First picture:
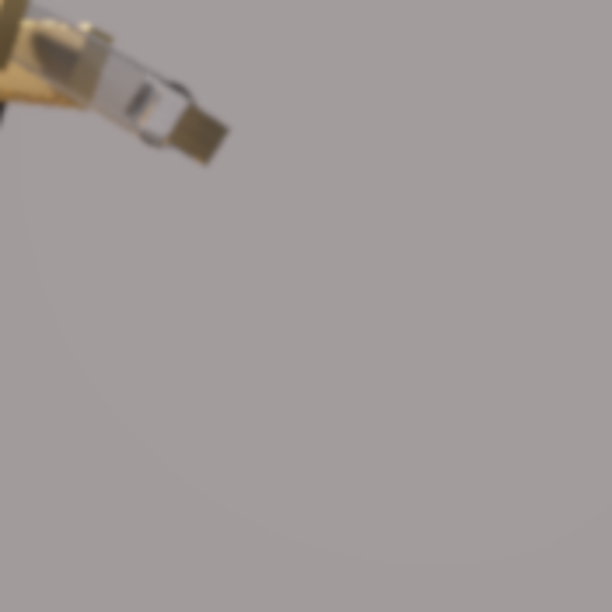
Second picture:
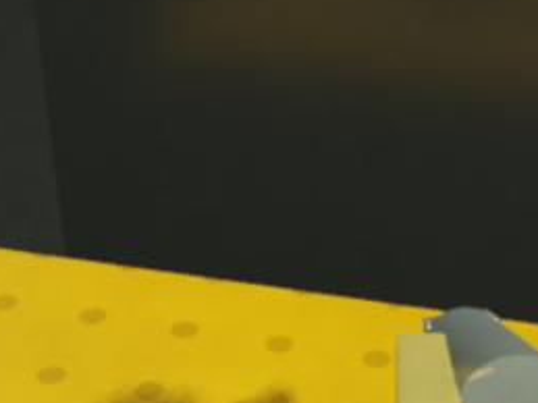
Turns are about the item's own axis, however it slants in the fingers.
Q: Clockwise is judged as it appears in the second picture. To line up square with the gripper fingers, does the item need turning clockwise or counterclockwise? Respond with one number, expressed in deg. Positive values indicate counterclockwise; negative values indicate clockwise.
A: -7
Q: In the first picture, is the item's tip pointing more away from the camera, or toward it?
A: Toward
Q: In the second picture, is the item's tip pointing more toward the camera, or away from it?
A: Away
